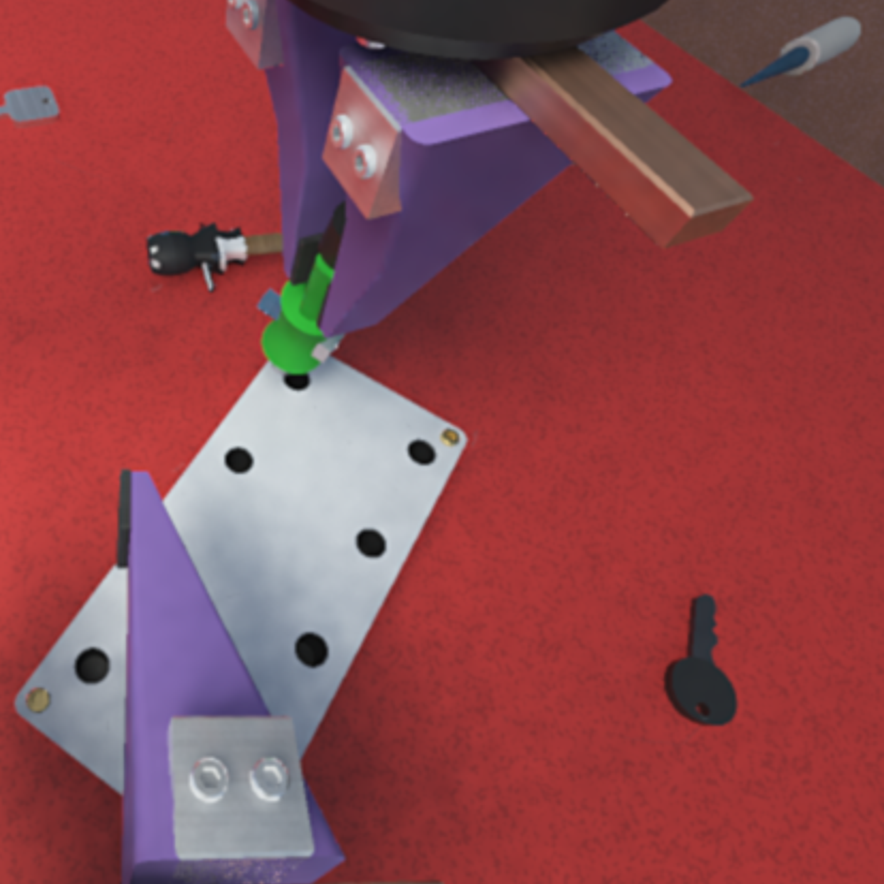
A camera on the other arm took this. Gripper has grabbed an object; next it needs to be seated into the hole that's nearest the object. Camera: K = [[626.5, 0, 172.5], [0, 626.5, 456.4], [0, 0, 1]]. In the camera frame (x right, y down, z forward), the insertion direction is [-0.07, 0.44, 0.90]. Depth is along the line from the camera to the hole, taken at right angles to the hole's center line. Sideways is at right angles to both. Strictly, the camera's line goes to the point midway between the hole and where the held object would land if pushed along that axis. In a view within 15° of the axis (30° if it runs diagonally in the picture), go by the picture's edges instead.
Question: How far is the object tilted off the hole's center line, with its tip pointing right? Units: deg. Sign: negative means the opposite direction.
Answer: -4

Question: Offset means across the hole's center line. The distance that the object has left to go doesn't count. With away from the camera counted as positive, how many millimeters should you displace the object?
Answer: -1 mm

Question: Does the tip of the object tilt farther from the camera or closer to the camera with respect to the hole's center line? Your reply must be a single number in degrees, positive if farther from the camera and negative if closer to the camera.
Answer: +5
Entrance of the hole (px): (296, 379)
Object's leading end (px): (282, 364)
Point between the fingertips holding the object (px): (328, 298)
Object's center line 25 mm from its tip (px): (304, 326)
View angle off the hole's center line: 36 degrees
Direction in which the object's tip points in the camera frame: [-0.10, 0.33, 0.94]
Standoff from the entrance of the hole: 3 mm
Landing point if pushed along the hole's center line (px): (280, 369)
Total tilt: 7 degrees
